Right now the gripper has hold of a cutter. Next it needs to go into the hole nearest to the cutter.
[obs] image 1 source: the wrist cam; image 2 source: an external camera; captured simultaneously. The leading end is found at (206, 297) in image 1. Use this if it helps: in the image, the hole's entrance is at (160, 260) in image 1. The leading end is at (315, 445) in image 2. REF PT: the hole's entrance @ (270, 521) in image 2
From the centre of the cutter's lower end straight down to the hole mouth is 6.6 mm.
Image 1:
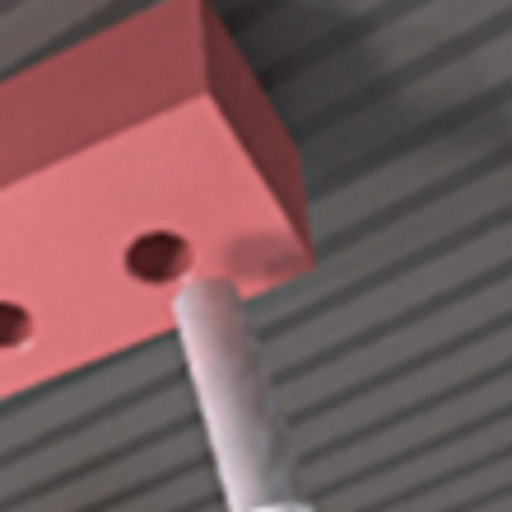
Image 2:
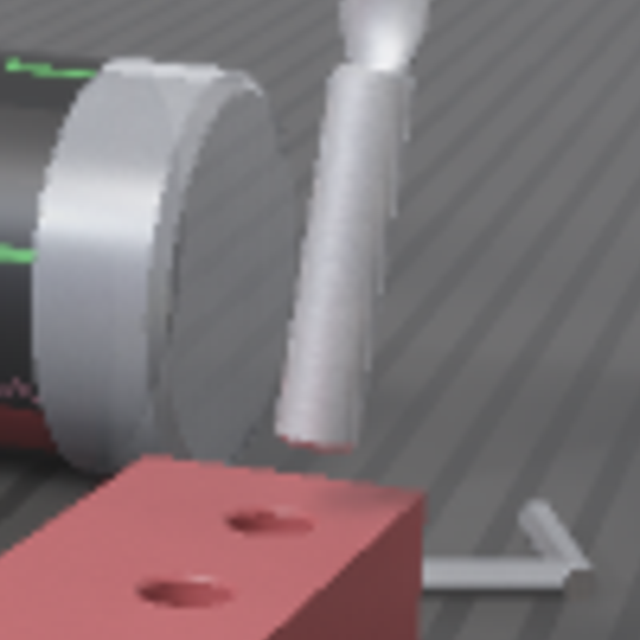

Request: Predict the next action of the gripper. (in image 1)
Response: Tilt the cutter's back end 10° left, pivoting on its leading end. Move the cutter 5 mm left. Then guide it straight in.
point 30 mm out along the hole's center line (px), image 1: (164, 447)
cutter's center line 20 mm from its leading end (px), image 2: (349, 236)
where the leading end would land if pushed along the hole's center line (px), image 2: (312, 512)
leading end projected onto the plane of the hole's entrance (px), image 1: (204, 261)
